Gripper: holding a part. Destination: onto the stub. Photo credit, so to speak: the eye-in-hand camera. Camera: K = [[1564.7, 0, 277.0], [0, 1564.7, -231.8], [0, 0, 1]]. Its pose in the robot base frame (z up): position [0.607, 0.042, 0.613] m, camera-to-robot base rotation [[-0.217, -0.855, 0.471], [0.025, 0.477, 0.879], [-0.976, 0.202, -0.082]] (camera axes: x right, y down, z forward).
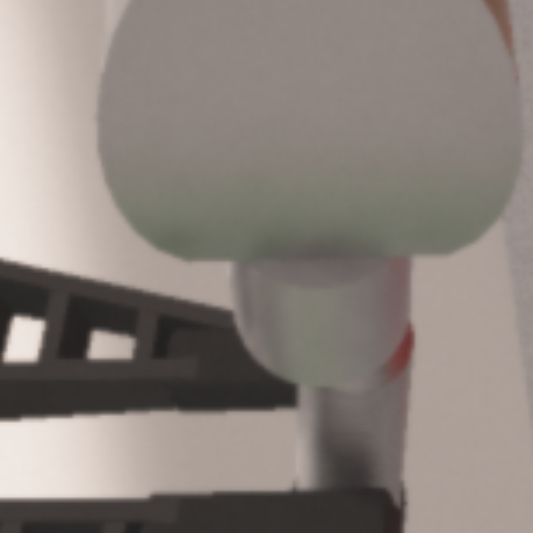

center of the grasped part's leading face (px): (322, 301)
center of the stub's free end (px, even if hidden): (355, 326)
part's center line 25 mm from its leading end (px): (315, 174)
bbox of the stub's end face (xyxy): [314, 289, 396, 366]
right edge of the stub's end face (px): (396, 328)
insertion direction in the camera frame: [0.02, 0.75, 0.67]
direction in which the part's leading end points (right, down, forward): [0.05, 0.72, 0.70]
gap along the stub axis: 1.01 cm
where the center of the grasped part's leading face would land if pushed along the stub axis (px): (322, 349)
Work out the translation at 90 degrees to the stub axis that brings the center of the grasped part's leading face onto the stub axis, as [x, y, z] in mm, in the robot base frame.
[1.6, 0.9, -4.2]
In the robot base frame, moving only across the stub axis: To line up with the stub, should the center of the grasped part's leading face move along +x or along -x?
+x
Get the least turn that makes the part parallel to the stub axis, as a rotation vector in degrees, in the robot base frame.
[2, 1, 2]
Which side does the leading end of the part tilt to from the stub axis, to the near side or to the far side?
far side
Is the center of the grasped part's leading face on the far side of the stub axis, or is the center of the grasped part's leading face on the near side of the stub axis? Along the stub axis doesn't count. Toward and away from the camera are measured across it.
near side
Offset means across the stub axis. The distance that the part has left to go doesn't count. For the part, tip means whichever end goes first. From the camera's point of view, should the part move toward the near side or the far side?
Toward the far side.
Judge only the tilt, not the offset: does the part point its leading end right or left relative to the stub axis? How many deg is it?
right, 2°
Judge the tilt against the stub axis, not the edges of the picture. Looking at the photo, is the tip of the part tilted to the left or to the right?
To the right.
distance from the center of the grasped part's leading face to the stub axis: 0.46 cm
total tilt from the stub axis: 3°
